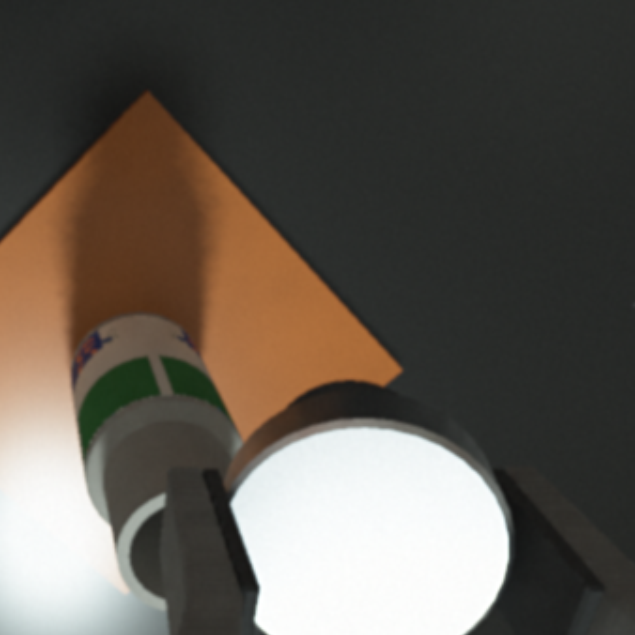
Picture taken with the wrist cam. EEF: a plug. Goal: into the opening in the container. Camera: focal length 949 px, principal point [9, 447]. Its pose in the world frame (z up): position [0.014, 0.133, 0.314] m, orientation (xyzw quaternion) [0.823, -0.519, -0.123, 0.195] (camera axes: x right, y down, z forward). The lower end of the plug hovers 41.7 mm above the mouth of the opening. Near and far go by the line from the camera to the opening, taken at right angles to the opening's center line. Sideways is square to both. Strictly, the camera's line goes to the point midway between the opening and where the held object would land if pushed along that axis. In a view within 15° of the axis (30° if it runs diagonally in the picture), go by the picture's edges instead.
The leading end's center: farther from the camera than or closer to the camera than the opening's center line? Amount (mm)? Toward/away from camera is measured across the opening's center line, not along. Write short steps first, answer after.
Leading end at [346, 450], opening at [190, 552]
Gap along the axis ≈ 41.7 mm
Pushed straight in, it lands at [283, 361]
Its miss has a component of 138.5 px closer to the camera
Scale that way ≈ 3.9 px/mm
Offset = 138.5 / 3.9 = 35.5 mm
Answer: closer, 35.5 mm
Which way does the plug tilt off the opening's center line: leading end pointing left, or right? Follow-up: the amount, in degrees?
right, 13°
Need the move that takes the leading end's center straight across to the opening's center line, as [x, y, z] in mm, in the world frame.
[-49.9, -6.6, 0.0]
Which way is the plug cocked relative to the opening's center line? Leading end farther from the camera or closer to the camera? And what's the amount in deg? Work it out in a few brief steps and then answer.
If it were straight, the plug would be seen about 33° from end-on
It's seen about 24° from end-on
Its rear end leans 33 - 24 = 9° closer to the camera, so its leading end points farther from the camera
Answer: farther, 9°
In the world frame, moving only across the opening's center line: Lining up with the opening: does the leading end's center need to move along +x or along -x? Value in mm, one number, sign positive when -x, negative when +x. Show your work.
Move right ≈ -35.7 mm, along [0.80, -0.60, 0.00]
Move farther from the camera ≈ 35.5 mm, along [-0.60, -0.80, 0.00]
x: -35.7 × 0.8 + 35.5 × -0.6 = -49.9 mm
Answer: 49.9
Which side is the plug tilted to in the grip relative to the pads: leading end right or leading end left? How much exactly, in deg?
right, 15°
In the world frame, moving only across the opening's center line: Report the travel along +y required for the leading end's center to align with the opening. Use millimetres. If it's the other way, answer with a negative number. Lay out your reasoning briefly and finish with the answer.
Move right ≈ -35.7 mm, along [0.80, -0.60, 0.00]
Move farther from the camera ≈ 35.5 mm, along [-0.60, -0.80, 0.00]
y: -35.7 × -0.6 + 35.5 × -0.8 = -7.0 mm
Answer: -7.0
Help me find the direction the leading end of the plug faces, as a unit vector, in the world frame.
[0.08, -0.26, -0.96]
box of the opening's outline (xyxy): [129, 499, 252, 602]
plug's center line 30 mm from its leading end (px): [356, 533]
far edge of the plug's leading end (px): [370, 513]
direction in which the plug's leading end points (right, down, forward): [0.27, -0.40, 0.88]
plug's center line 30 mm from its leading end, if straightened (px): [413, 544]
